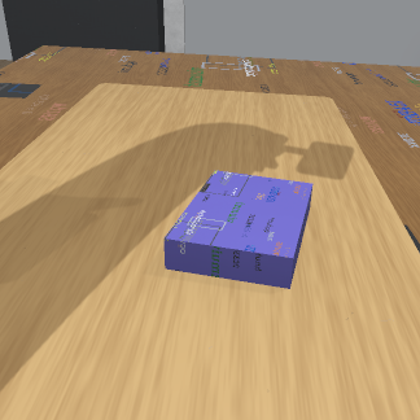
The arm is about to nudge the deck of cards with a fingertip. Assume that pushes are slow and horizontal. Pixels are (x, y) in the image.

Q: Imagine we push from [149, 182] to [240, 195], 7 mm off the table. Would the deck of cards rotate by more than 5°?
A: Yes.
